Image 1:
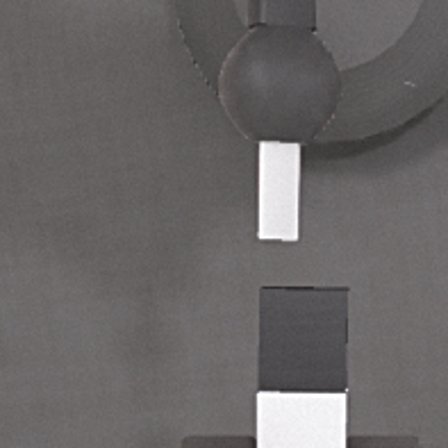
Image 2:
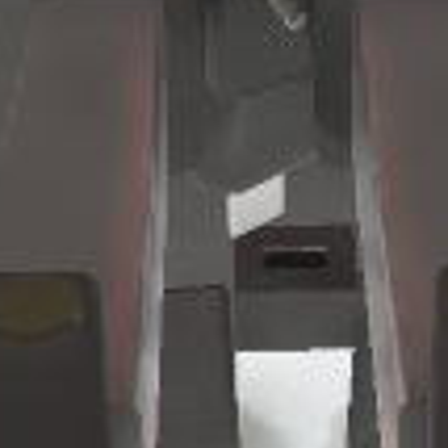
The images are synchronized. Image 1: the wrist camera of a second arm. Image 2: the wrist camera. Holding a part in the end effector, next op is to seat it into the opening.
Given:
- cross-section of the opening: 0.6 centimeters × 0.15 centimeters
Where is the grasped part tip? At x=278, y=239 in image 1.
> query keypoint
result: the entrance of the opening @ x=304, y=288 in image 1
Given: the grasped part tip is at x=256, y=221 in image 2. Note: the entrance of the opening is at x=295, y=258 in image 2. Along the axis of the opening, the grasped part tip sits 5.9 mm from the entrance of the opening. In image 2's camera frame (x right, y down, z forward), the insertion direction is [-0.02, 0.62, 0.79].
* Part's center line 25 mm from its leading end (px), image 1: x=281, y=30
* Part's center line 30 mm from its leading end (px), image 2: x=255, y=30
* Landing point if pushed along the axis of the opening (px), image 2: x=256, y=252
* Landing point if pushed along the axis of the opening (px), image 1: x=277, y=287
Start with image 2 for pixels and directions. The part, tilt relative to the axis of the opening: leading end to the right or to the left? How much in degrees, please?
0°
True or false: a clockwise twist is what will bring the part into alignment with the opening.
True
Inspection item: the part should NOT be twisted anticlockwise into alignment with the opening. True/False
True
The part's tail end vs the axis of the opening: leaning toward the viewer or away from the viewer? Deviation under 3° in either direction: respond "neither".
neither
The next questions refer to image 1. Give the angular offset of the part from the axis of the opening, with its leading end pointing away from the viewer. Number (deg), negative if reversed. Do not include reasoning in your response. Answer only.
-1
